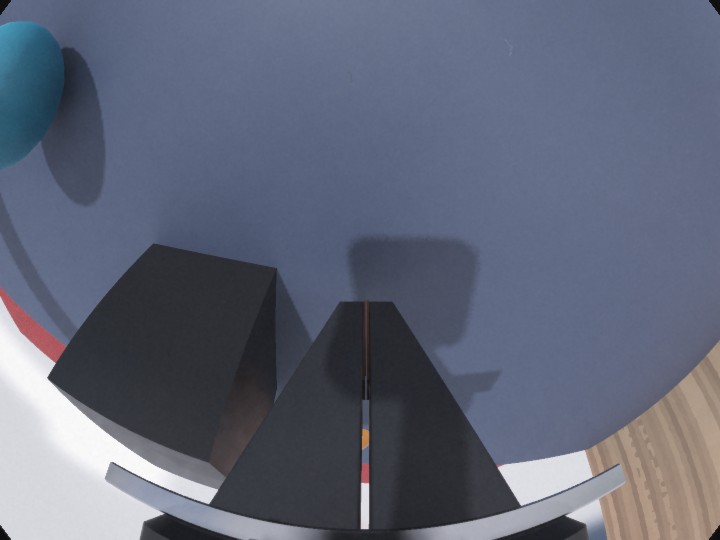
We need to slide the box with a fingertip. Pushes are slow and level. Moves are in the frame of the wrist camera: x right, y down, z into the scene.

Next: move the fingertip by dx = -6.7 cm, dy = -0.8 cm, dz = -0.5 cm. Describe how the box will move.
It slides, and turns counterclockwise by about 50° (seen from above).

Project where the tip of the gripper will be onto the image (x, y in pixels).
[185, 286]

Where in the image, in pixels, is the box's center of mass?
[196, 391]
